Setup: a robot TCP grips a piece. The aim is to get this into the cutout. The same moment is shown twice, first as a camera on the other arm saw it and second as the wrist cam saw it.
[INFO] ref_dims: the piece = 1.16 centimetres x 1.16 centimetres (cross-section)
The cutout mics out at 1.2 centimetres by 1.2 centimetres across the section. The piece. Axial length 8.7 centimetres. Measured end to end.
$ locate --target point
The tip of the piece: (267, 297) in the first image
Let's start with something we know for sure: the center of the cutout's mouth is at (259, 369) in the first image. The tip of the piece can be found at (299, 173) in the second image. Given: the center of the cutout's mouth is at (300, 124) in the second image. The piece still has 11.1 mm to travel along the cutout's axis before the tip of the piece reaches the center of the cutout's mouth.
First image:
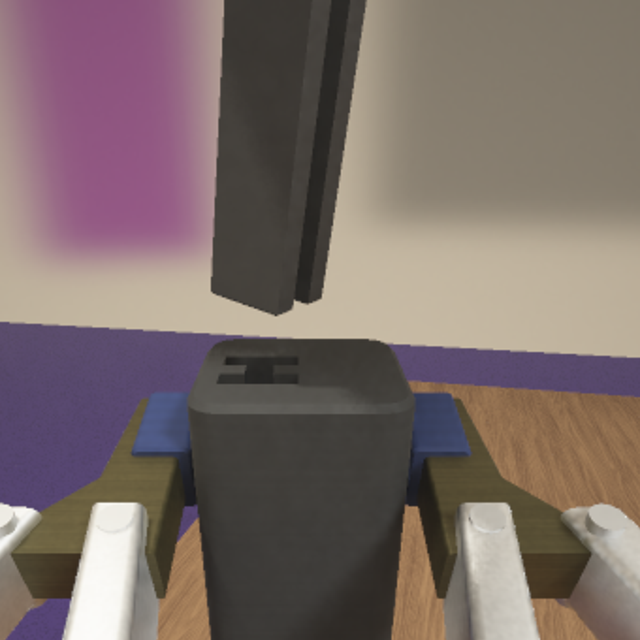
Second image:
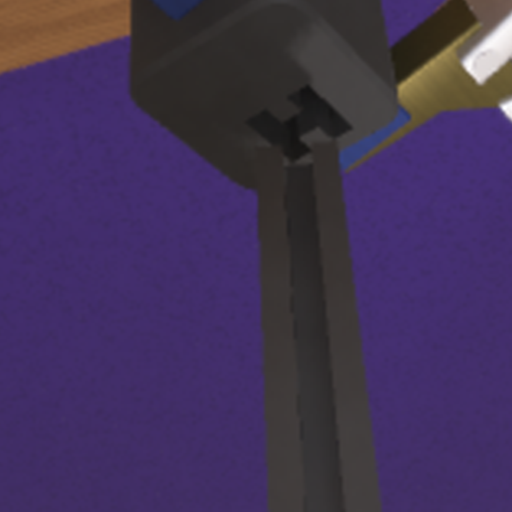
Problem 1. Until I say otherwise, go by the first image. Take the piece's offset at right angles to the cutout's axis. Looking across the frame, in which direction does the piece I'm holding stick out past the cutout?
To the right.
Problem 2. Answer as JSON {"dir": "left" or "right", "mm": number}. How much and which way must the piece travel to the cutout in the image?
{"dir": "left", "mm": 1.5}
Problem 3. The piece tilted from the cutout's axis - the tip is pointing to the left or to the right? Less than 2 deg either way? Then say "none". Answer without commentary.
left
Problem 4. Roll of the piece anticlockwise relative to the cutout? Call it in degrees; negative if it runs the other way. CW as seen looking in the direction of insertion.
-33
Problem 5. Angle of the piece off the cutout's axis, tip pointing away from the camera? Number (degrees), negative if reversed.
4
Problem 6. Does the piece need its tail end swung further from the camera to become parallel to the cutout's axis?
yes
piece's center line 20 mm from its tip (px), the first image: (282, 144)
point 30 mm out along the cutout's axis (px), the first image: (251, 151)
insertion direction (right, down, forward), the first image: [0.00, 0.88, 0.47]
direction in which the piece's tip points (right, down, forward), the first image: [-0.13, 0.84, 0.53]
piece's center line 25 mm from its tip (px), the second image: (309, 296)
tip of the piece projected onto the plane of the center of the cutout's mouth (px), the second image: (294, 119)
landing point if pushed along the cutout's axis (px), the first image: (269, 369)
